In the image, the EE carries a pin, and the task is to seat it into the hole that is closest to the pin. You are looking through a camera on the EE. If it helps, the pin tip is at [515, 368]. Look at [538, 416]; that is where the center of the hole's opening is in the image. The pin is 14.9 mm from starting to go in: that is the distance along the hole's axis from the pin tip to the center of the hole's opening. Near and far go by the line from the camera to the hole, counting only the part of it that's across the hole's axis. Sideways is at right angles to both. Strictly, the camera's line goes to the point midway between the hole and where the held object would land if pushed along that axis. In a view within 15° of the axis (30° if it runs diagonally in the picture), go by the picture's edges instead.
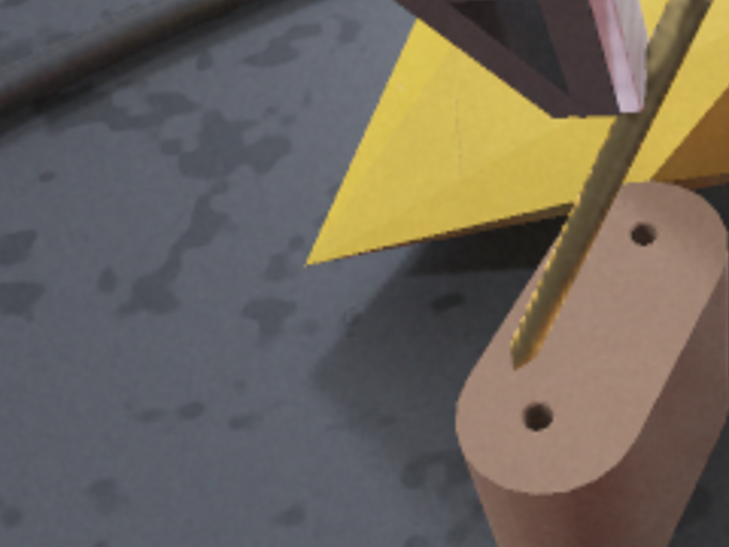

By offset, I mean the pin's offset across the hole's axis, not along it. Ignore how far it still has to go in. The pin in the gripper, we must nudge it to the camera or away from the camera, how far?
Away from the camera, 3 mm.
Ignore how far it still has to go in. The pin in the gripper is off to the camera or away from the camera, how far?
To the camera, 3 mm.
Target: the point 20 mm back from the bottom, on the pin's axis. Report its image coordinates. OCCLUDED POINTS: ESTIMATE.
[571, 250]
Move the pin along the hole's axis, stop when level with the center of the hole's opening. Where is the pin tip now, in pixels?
[535, 443]
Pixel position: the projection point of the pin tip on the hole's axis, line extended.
[518, 339]
